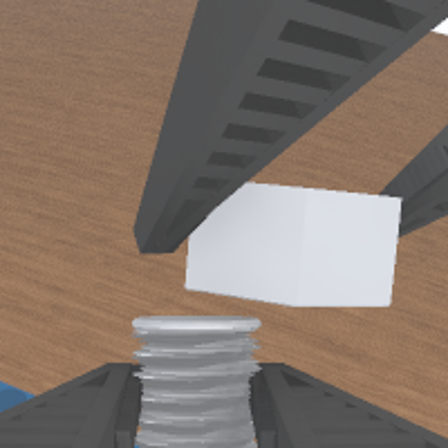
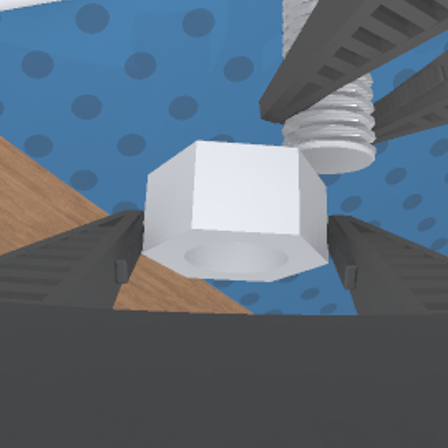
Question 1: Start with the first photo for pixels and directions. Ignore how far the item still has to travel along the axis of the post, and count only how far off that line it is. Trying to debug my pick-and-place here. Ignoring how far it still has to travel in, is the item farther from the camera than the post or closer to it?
Farther
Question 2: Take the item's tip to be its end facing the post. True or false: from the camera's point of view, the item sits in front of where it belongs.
False
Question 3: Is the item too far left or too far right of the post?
right
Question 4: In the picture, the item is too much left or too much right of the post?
Too much right
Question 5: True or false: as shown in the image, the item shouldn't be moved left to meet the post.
False
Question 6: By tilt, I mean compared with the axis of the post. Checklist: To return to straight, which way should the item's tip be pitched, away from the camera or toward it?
The tip should be pitched 6.9° toward the camera.
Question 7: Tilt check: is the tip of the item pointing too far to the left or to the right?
left
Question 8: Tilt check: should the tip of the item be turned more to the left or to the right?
right
